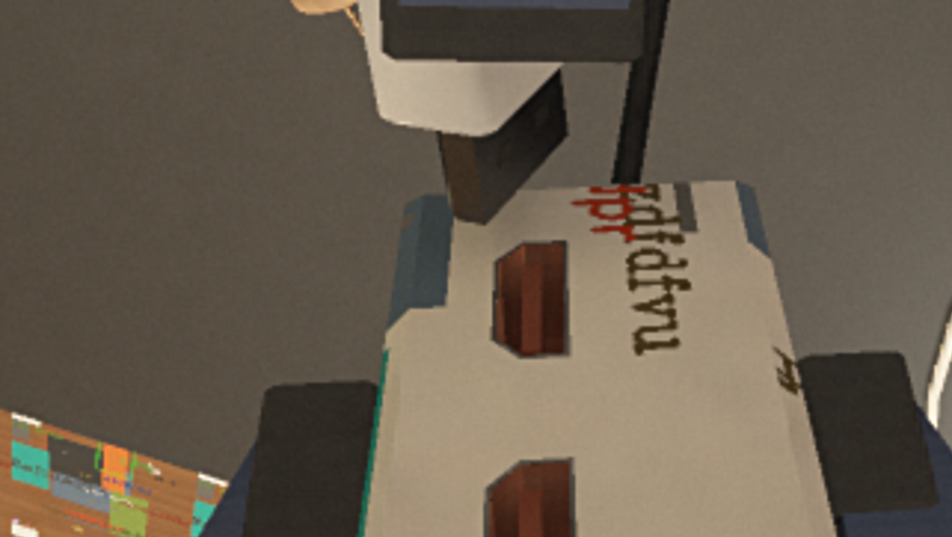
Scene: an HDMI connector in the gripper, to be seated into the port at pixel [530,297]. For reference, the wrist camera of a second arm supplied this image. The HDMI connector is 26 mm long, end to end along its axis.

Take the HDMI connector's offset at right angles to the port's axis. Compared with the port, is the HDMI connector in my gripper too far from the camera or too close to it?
It's too far from the camera.
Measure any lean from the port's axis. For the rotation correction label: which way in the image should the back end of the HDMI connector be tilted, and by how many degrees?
Right, 3°
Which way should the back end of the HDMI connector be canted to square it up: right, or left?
It should be canted right.
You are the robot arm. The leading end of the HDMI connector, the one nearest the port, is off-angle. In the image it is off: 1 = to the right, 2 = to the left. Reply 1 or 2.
1
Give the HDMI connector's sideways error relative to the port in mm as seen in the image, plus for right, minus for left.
-1.3 mm
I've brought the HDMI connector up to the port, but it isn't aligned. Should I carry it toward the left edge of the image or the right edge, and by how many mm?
The right edge, 1.3 mm
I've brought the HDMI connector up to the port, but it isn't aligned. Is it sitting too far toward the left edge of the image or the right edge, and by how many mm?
The left edge, 1.3 mm
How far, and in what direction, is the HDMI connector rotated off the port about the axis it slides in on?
28 degrees clockwise
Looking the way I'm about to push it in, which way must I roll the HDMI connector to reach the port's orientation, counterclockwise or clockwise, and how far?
Counterclockwise, 28°.
